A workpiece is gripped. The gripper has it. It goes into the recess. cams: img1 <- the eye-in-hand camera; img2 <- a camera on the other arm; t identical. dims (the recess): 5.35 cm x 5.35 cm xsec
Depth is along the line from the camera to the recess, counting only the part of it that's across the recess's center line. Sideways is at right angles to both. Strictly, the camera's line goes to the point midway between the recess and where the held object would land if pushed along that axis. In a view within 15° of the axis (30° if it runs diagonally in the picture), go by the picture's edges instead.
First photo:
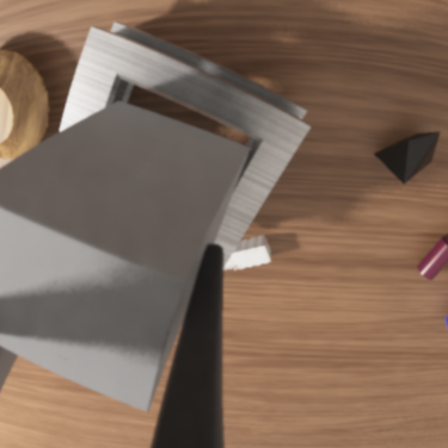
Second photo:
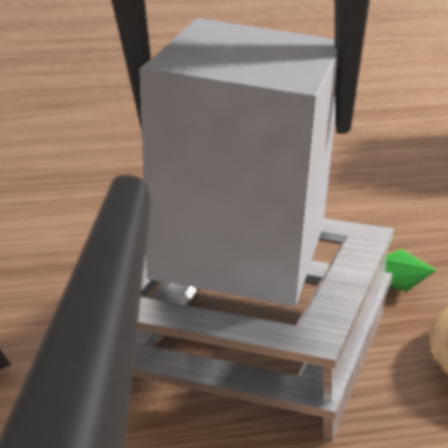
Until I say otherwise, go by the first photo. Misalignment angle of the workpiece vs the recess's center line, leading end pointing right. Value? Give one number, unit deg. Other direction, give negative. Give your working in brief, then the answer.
Leading end at [165, 183]
50 mm back along its center line: [103, 260]
If it were straight, that would be at [121, 268]
The difference has a component of 19.5 px left
At about 3.63 px/mm, that's 19.5 / 3.63 = 5.4 mm
Its tail end leans asin(5.4 / 50) = 6° that way, so its leading end points right
Answer: 6

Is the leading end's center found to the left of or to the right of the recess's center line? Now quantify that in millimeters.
4.1 mm right

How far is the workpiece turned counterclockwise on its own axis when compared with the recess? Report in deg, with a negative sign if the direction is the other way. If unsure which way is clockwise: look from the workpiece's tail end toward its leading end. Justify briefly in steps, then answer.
Across its leading end, its midline runs from [106, 162] to [227, 207]
Matched to the recess, that would run from [108, 154] to [224, 214]
So it's rolled about 7° counterclockwise
Answer: 7

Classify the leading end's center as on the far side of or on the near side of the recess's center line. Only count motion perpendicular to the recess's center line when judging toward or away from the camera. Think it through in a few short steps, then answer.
The first photo: leading end at [165, 183], recess at [160, 171]
The second photo: leading end at [240, 251], recess at [248, 264]
Let g be the gap along the axis, d the offset away from the first photo's camera, and s the offset to the right in the first photo
s ≈ 4.1 mm
In the first photo it looks 3.0 mm out along the axis: 0.49 g + 0.87 d - 0.02 s = 3.0
In the second photo it looks 4.6 mm out along the axis: 0.84 g + 0.47 d + 0.28 s = 4.6
Solving: g = 3.1 mm, d = 1.8 mm
Answer: far side

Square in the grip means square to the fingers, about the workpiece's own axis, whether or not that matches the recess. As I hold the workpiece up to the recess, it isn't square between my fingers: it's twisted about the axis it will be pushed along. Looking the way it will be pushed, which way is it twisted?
Clockwise

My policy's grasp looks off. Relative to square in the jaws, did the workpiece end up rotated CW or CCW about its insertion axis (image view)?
CW
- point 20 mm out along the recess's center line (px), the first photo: [144, 196]
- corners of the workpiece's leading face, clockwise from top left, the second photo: [195, 205], [322, 227], [295, 307], [146, 279]
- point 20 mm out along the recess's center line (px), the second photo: [245, 215]
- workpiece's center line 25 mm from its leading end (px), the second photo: [243, 191]
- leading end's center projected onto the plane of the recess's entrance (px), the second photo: [241, 258]
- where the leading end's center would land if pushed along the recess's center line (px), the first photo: [167, 180]

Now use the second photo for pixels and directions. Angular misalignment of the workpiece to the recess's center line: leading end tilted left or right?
left

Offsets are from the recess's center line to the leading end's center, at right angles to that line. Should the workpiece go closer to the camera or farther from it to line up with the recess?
Closer
